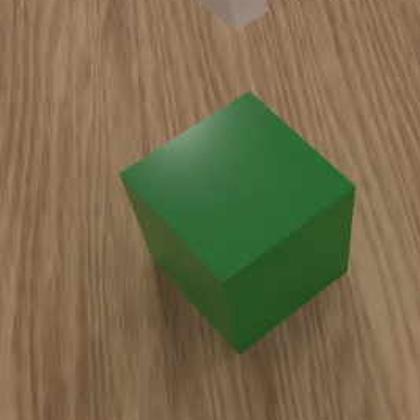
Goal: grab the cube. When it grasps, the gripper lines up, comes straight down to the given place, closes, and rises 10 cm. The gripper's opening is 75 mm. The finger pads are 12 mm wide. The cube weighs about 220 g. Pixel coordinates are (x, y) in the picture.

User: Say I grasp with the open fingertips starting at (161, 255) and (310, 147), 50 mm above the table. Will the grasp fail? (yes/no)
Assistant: no
